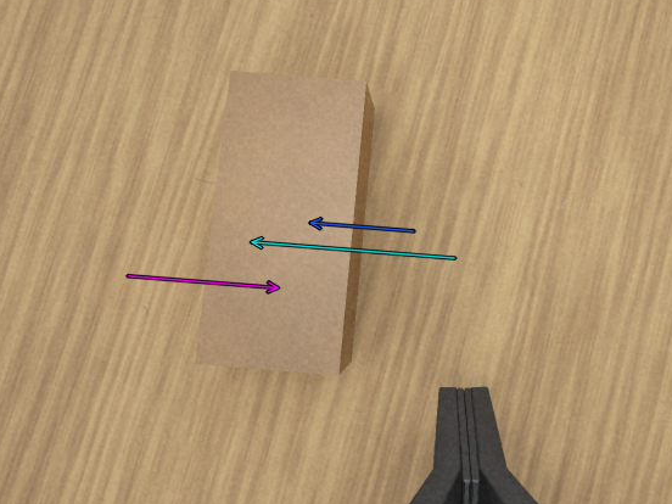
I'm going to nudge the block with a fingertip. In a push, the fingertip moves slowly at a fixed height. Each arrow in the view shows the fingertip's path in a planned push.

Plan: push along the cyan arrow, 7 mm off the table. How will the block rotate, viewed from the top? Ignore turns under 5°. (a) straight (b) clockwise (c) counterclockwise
b
